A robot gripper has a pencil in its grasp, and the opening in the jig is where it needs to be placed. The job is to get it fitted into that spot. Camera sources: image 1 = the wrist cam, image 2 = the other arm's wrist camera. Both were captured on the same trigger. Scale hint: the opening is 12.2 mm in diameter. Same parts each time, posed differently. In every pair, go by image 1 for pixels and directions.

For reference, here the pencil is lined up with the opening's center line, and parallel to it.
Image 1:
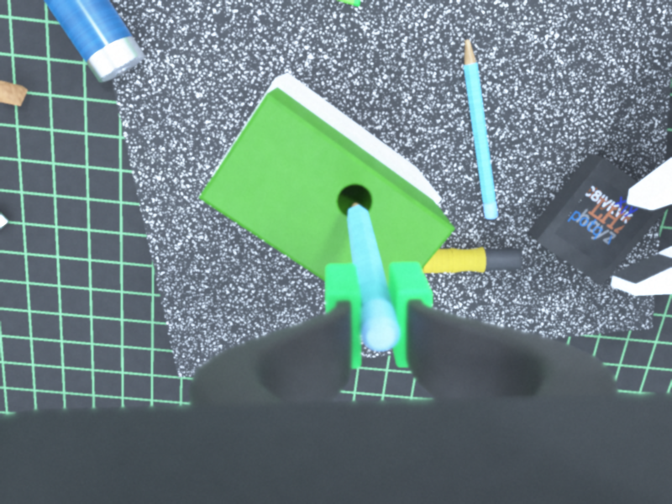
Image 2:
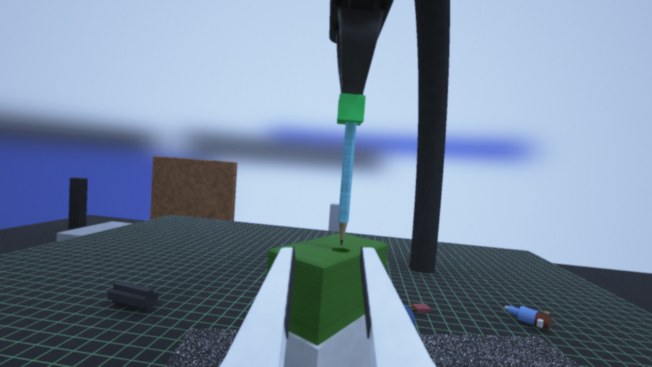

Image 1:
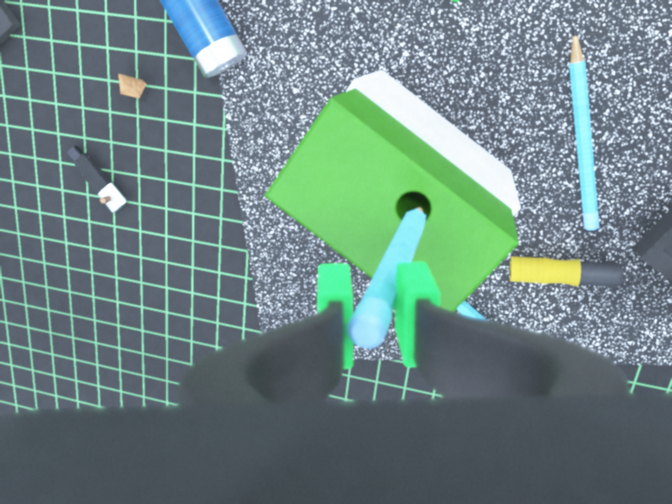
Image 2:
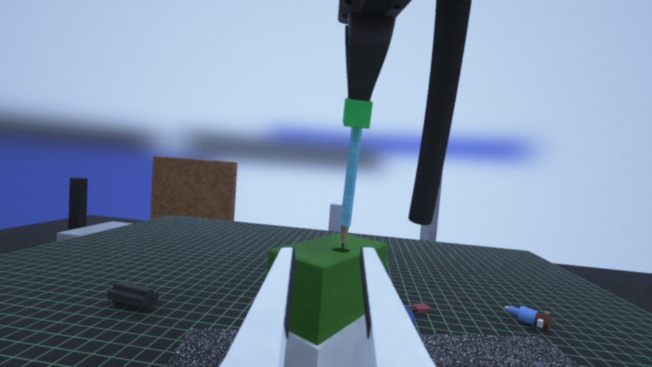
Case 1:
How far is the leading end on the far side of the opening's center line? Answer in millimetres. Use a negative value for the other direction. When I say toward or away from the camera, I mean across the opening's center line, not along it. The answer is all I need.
-1.4
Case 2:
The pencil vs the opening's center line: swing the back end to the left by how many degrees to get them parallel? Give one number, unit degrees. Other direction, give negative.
-1.3
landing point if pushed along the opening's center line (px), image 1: [420, 207]

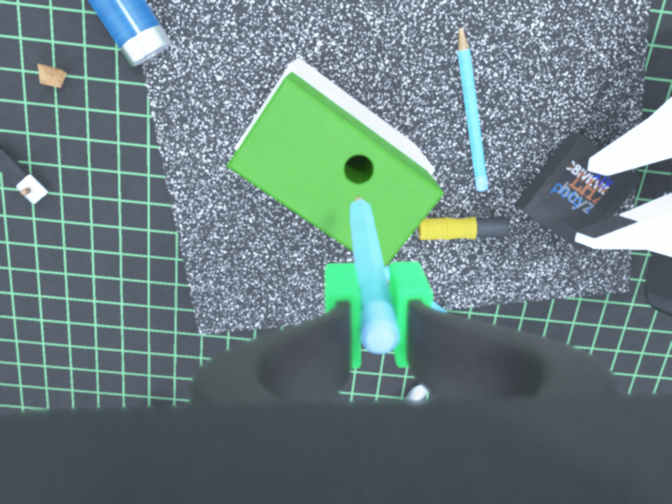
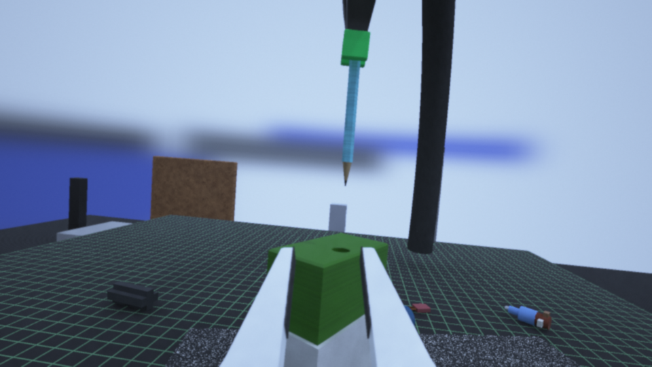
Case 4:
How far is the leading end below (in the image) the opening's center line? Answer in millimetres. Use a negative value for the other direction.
+0.4
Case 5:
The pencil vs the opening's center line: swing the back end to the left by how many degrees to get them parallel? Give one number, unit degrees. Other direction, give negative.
-0.1
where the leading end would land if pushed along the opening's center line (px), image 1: [353, 170]
